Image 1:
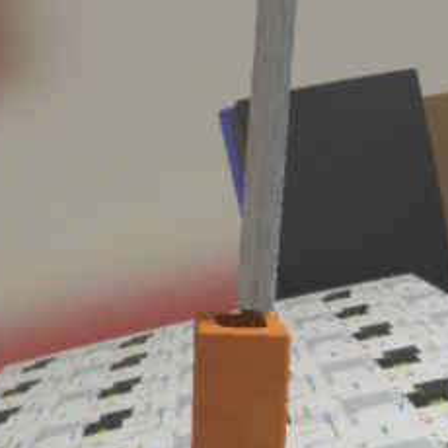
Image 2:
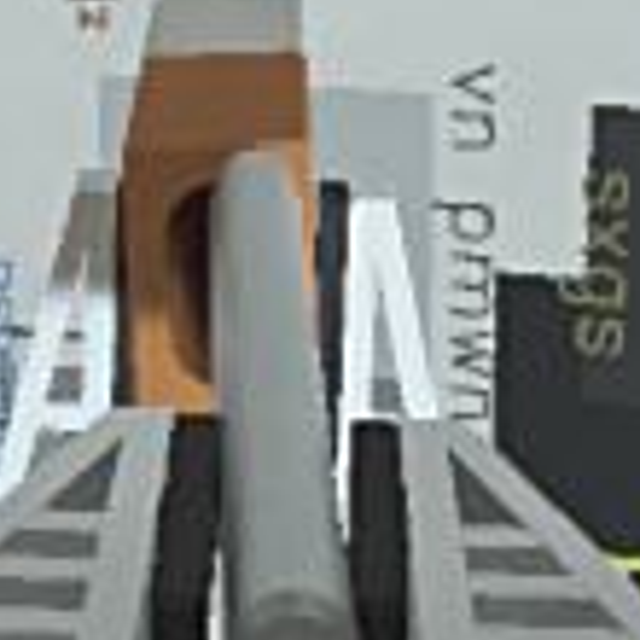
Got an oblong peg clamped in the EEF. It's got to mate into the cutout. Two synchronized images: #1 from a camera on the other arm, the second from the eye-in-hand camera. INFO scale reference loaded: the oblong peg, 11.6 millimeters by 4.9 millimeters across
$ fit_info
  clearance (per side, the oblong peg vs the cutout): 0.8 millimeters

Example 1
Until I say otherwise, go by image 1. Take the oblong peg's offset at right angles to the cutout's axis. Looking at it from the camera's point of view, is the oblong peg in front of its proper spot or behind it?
behind
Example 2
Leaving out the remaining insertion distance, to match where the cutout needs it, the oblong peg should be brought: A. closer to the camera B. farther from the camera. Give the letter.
A
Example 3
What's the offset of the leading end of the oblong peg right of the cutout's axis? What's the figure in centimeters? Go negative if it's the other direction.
0.18
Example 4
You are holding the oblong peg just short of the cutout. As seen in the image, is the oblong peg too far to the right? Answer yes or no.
Yes
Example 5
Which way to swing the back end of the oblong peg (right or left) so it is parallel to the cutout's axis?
Left
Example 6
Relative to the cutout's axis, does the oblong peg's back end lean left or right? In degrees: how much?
2° right
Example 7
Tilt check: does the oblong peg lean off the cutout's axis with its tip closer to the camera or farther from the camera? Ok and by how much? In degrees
1° closer
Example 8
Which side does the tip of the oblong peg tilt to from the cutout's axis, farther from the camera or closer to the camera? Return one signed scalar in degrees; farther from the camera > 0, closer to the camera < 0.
-1
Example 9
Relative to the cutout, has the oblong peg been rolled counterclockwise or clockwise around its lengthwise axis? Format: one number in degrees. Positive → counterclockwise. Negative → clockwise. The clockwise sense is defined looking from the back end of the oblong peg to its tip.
-4
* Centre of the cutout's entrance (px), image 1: (240, 321)
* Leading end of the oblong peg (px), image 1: (254, 311)
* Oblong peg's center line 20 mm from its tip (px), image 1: (264, 162)
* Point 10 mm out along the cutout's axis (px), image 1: (243, 245)
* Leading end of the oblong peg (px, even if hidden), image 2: (253, 239)
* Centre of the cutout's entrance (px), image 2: (221, 286)
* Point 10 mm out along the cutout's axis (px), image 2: (218, 339)
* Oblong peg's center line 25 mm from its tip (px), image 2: (263, 372)
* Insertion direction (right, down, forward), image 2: [-0.02, -0.37, 0.93]
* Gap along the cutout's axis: 0.10 cm
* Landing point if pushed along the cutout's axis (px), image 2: (253, 235)
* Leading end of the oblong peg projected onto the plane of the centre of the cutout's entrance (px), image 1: (253, 318)
